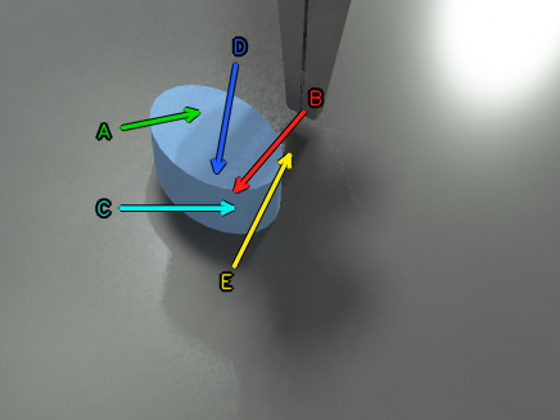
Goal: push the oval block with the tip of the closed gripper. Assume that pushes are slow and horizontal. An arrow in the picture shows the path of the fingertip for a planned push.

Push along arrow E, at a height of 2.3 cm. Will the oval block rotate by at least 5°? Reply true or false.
true
